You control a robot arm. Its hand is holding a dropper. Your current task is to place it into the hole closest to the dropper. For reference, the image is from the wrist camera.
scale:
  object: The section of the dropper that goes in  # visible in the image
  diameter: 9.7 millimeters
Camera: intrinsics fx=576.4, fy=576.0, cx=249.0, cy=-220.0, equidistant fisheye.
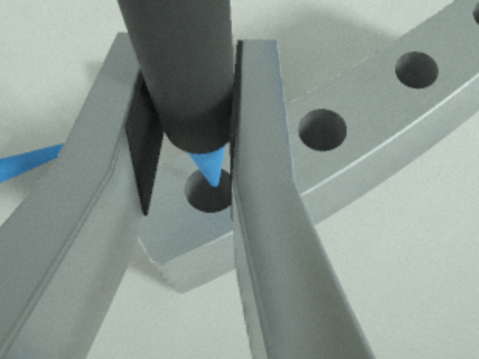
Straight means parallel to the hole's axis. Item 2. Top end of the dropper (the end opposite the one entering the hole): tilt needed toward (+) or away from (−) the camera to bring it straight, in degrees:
-4°
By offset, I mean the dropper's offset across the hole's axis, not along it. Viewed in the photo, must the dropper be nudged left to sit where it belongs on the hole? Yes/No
Yes
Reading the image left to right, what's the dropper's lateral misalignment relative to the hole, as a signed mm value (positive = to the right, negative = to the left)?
+1.1 mm
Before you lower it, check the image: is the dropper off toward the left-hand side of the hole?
No
